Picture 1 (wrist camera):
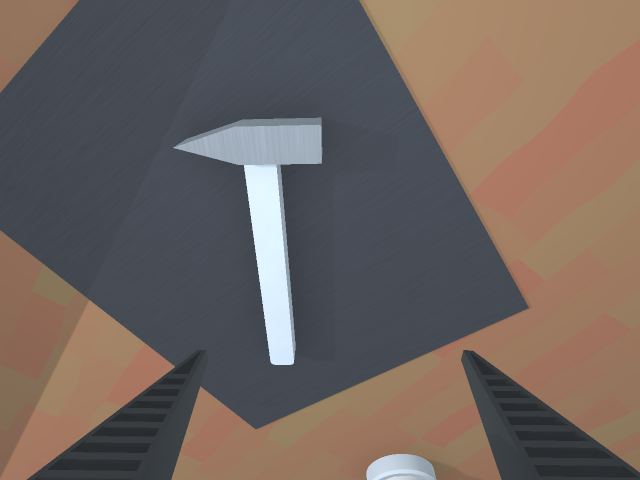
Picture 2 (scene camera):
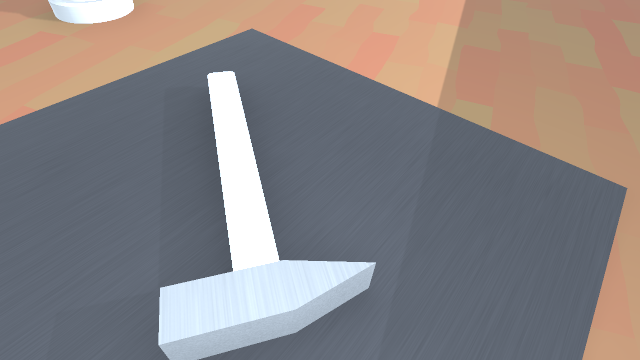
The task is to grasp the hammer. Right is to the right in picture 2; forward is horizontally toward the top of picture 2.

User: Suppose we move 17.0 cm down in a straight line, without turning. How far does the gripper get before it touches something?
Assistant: About 15.1 cm
